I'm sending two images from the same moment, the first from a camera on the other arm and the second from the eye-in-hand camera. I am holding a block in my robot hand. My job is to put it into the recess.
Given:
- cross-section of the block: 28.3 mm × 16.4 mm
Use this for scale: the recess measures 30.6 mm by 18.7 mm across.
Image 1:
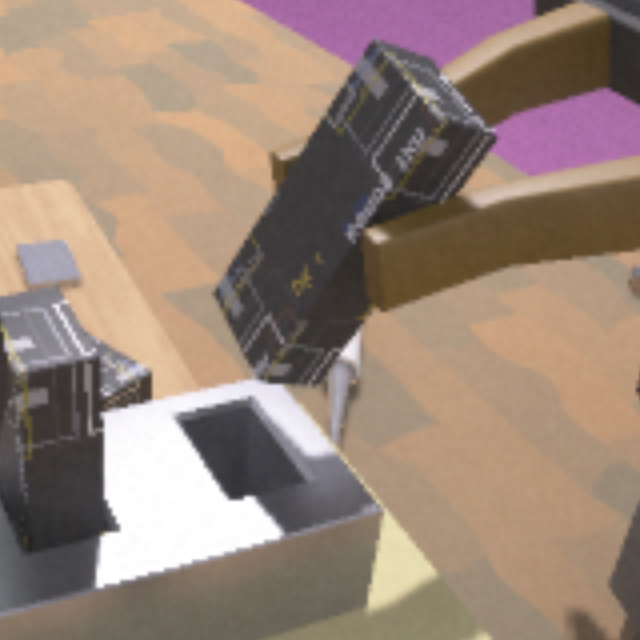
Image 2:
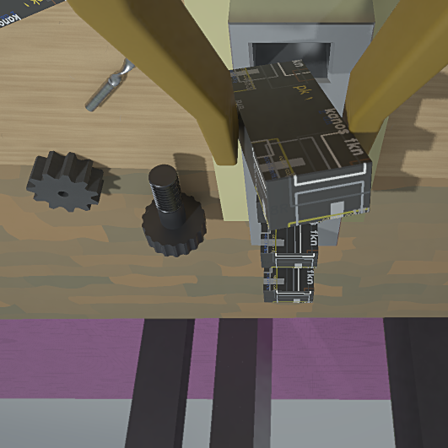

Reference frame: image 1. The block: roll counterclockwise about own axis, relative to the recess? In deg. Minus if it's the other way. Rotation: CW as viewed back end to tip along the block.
0

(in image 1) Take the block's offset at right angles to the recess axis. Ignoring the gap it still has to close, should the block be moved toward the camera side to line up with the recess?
Yes

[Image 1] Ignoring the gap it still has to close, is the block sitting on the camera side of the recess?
No

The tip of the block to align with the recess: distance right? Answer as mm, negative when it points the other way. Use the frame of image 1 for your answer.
-3.2

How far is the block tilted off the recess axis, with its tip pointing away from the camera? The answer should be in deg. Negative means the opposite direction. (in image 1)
3

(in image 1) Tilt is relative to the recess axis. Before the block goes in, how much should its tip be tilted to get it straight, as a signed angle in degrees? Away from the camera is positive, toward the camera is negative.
-3°

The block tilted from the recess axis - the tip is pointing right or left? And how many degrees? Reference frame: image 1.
25° left
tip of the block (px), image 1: (263, 340)
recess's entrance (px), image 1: (241, 445)
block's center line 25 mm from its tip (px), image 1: (318, 259)
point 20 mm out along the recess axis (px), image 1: (246, 374)
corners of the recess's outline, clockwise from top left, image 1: (178, 416), (250, 400), (308, 476), (232, 496)
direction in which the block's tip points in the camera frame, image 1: [-0.46, 0.67, 0.58]
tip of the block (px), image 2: (264, 85)
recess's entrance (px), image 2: (291, 63)
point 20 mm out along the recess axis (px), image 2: (291, 100)
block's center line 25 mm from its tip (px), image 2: (280, 116)
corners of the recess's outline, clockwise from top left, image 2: (252, 45), (331, 45), (327, 80), (254, 80)
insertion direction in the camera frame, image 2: [0.01, -0.83, 0.56]
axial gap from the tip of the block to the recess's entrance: 20.9 mm
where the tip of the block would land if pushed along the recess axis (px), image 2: (266, 46)
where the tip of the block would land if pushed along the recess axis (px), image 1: (257, 413)

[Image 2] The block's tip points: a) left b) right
a
